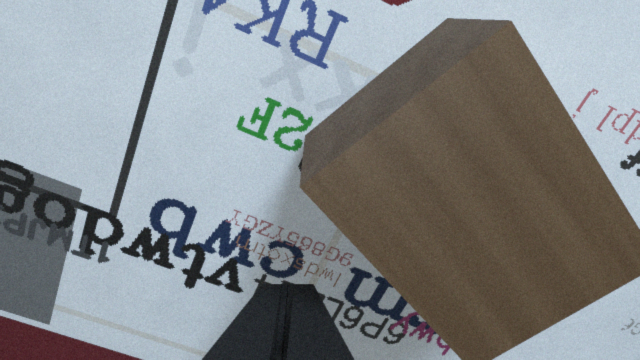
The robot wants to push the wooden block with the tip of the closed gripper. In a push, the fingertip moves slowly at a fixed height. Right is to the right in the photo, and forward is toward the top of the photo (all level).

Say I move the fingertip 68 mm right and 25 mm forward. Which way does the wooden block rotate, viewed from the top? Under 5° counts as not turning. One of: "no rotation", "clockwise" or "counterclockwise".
counterclockwise

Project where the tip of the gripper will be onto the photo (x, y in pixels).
[497, 229]

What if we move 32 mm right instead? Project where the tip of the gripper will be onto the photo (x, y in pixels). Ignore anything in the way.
[382, 294]

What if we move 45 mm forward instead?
[284, 172]

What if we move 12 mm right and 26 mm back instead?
[323, 351]

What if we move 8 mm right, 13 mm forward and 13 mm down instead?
[311, 242]
